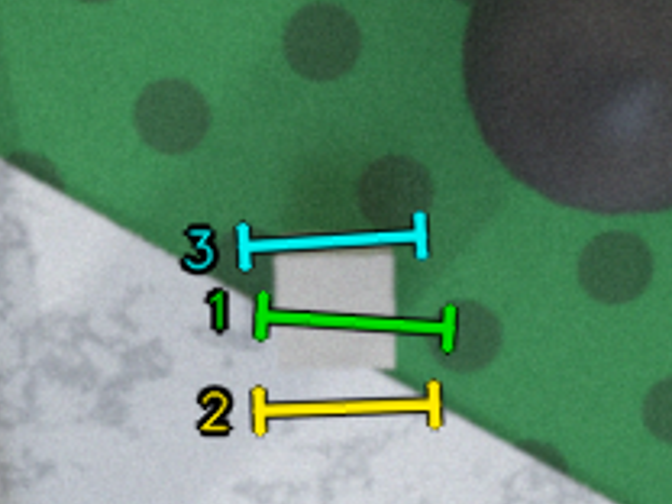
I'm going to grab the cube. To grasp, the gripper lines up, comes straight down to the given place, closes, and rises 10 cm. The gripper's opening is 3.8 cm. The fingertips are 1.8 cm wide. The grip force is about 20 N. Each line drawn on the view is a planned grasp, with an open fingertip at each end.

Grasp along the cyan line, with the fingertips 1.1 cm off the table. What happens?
It's held firmly, and lifts cleanly.
